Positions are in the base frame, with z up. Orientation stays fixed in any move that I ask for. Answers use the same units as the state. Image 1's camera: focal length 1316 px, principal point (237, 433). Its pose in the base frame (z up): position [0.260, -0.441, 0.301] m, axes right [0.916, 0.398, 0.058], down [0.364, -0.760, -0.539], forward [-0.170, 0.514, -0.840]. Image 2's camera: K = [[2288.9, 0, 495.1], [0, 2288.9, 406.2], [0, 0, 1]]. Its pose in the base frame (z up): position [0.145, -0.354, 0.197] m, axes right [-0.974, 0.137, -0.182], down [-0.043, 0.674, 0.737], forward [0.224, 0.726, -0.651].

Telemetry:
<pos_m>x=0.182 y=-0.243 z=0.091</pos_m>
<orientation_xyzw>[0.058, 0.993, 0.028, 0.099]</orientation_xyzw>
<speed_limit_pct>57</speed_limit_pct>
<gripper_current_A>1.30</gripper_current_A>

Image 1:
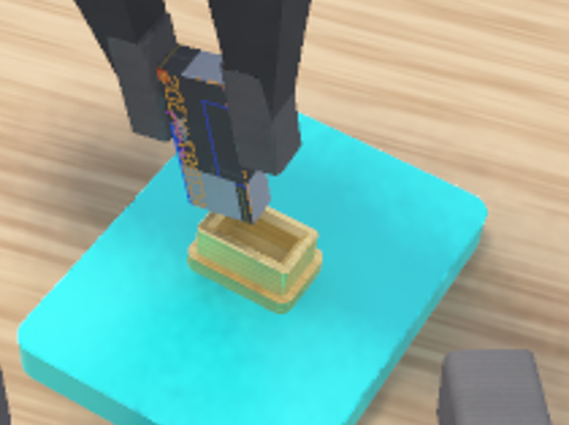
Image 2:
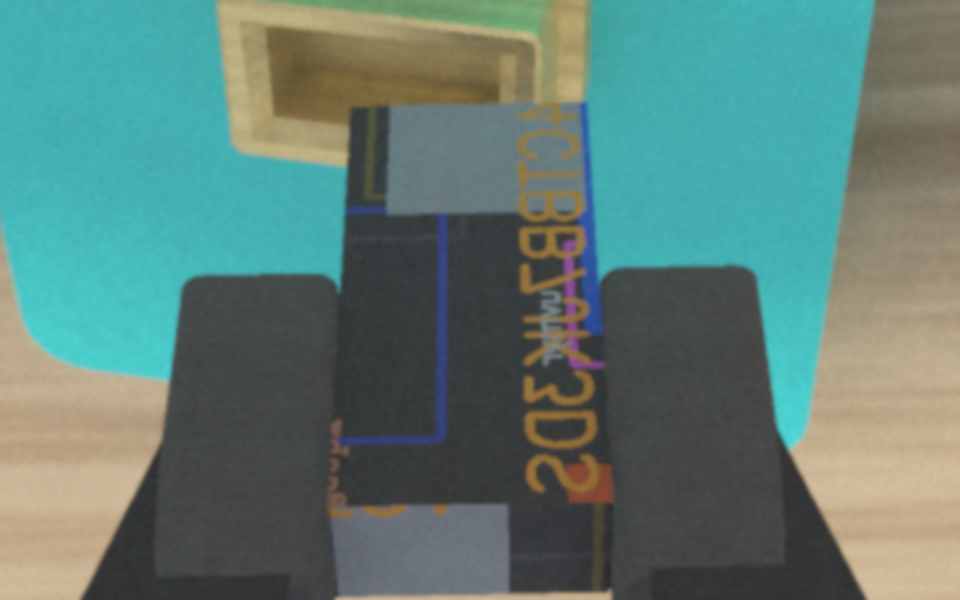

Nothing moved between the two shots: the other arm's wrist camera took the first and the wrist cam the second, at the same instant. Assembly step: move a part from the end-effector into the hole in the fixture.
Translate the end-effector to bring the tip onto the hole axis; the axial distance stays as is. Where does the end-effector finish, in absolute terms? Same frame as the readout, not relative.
x=0.190 y=-0.244 z=0.091
